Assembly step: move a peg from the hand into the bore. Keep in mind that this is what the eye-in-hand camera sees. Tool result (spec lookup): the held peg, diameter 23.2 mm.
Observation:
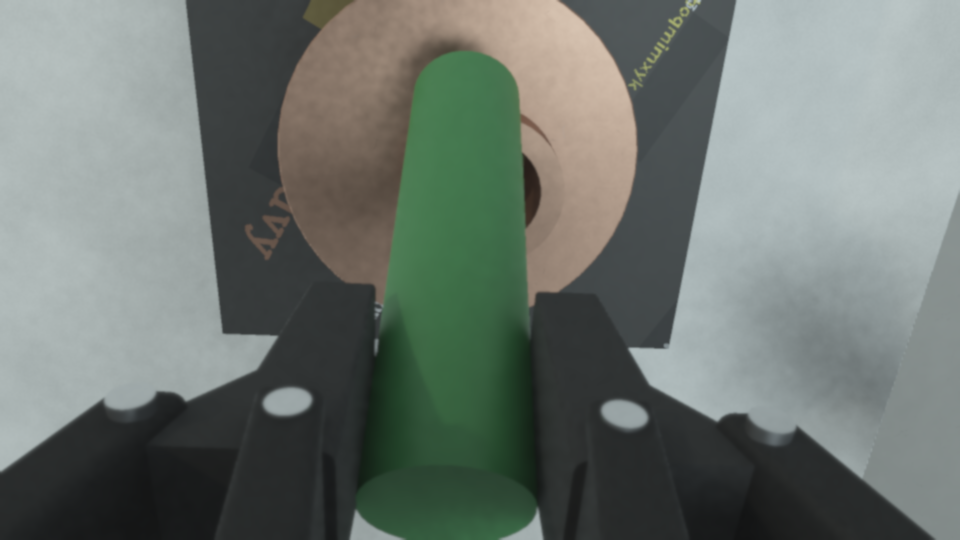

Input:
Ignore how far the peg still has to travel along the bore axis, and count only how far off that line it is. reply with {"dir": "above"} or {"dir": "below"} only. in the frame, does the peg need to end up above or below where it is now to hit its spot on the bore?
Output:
{"dir": "below"}
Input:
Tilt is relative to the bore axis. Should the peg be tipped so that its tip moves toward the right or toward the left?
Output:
Its tip should move toward the left.
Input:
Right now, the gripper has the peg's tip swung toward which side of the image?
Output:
Right
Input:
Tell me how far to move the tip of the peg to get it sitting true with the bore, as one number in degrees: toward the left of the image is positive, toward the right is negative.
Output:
2°
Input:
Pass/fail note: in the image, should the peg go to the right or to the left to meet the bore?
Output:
To the right
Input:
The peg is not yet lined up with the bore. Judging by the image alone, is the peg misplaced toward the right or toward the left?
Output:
Toward the left
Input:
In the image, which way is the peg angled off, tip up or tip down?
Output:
Tip up
